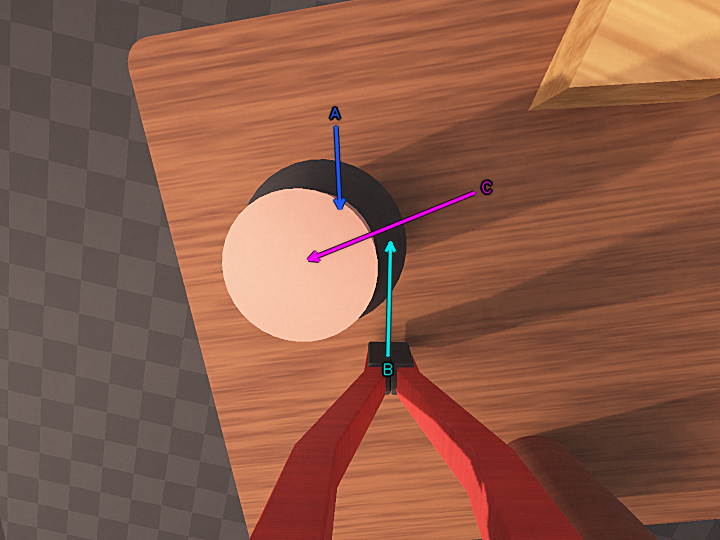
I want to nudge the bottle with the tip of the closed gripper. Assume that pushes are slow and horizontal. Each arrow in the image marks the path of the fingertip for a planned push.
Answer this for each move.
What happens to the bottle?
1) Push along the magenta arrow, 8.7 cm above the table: It starts to tip over.
